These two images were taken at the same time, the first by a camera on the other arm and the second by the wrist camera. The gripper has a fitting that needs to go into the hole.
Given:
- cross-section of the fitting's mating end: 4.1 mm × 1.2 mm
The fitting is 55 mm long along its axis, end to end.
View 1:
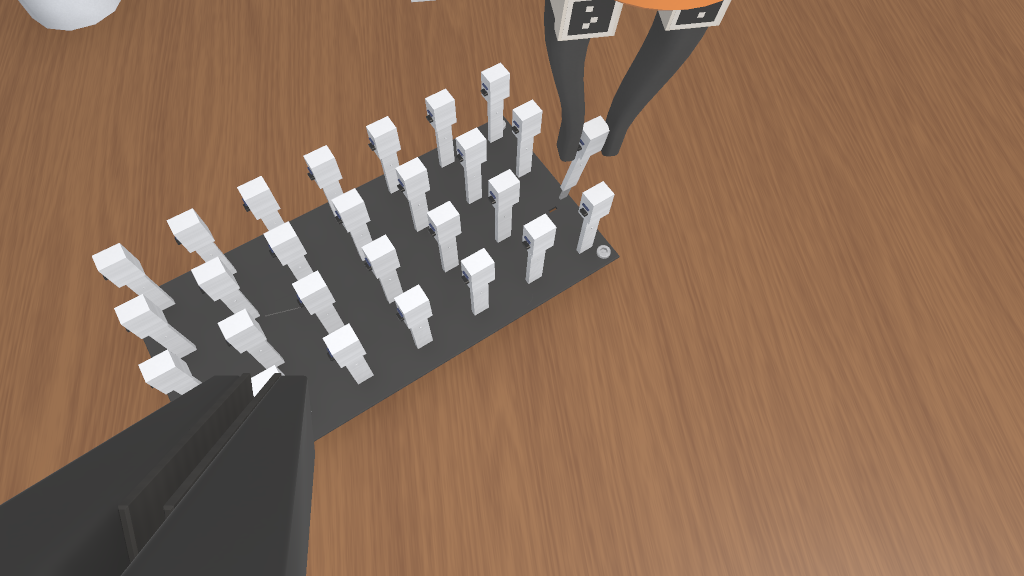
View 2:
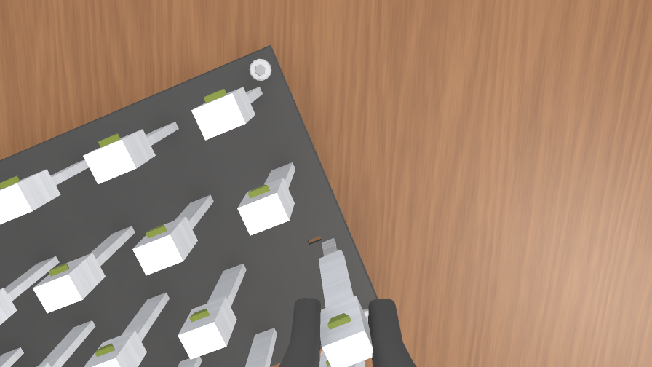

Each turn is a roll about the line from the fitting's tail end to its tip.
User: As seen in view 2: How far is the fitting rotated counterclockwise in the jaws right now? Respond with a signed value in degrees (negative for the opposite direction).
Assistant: 23
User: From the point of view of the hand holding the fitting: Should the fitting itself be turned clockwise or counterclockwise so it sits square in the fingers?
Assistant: clockwise
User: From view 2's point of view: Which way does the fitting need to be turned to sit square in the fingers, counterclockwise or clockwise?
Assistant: clockwise
